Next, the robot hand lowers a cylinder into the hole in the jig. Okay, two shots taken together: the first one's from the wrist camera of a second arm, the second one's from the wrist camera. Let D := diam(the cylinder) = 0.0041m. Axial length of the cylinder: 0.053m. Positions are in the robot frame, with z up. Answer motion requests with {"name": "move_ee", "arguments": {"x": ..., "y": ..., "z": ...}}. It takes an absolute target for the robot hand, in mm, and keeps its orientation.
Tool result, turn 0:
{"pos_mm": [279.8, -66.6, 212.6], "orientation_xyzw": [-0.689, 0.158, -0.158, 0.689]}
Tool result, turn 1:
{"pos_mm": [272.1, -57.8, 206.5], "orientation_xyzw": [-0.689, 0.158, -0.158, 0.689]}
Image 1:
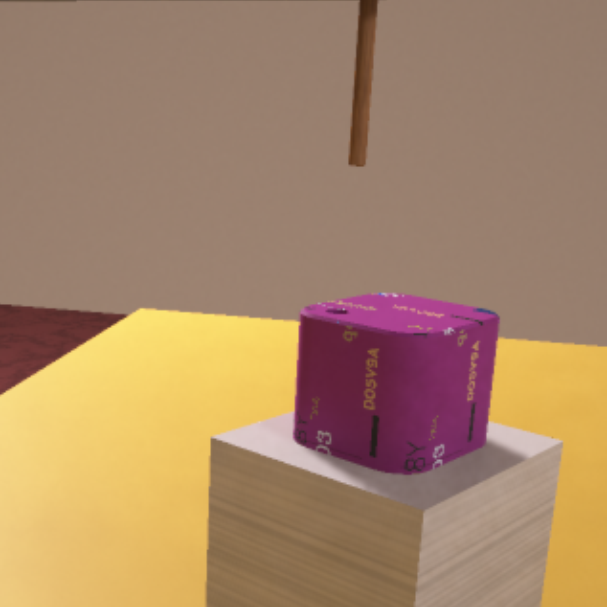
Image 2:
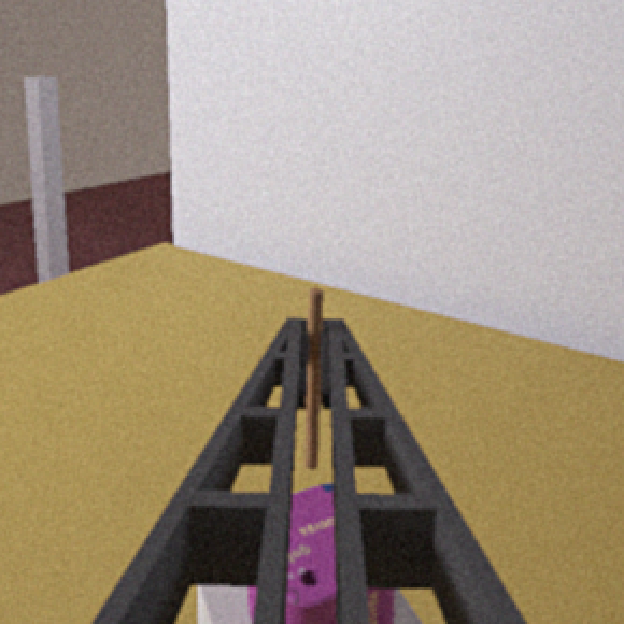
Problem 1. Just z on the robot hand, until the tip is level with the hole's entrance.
{"name": "move_ee", "arguments": {"x": 272.1, "y": -57.8, "z": 171.9}}
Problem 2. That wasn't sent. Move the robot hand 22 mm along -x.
{"name": "move_ee", "arguments": {"x": 250.1, "y": -57.8, "z": 206.5}}
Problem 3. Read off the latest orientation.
[-0.689, 0.158, -0.158, 0.689]
